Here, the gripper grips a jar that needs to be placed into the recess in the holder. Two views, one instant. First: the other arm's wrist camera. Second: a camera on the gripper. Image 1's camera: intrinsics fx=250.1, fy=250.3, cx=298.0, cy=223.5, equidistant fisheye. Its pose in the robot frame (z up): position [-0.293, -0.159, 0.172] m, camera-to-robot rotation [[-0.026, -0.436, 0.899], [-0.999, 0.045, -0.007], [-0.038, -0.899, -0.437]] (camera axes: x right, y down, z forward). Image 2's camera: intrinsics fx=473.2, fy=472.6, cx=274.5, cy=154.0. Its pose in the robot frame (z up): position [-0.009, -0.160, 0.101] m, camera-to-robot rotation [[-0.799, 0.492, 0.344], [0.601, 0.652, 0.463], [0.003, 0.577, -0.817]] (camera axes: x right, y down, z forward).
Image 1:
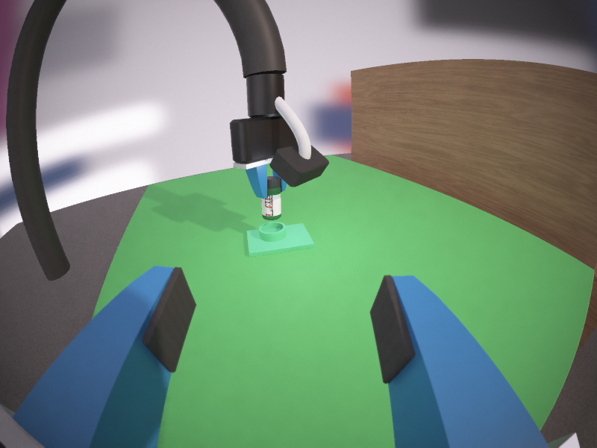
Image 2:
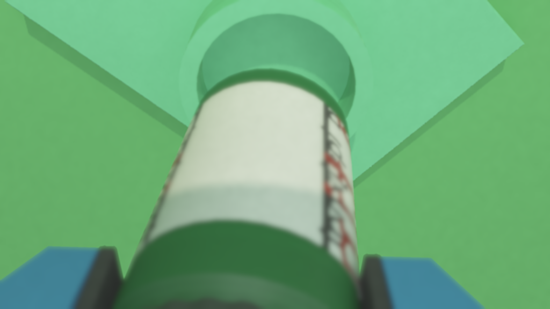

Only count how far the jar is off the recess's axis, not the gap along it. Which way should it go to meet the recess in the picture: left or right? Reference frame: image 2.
Right

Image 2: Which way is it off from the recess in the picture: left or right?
Left

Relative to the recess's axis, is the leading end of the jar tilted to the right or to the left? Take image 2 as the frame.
right

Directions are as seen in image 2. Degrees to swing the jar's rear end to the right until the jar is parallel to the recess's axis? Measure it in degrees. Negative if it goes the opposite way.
5
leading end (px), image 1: (271, 217)
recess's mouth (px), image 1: (272, 227)
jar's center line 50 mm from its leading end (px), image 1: (270, 181)
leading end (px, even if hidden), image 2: (271, 132)
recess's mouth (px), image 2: (276, 91)
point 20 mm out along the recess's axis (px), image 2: (276, 150)
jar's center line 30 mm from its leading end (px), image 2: (247, 273)
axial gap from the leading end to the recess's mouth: 0.0147 m
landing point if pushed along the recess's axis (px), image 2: (271, 92)
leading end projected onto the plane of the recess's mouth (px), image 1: (272, 227)

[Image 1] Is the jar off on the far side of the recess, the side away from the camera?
Yes

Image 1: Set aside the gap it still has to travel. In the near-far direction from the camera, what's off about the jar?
It's too far from the camera.

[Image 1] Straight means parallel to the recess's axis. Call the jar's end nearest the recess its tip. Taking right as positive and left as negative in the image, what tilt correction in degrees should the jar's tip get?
3°

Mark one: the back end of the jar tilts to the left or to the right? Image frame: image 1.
right

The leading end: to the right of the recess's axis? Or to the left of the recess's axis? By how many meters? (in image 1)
right, 0.0006 m

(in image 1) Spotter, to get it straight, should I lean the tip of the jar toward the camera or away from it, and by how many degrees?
Away from the camera, 5°

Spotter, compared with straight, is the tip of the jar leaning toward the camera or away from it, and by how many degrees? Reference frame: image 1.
Toward the camera, 5°
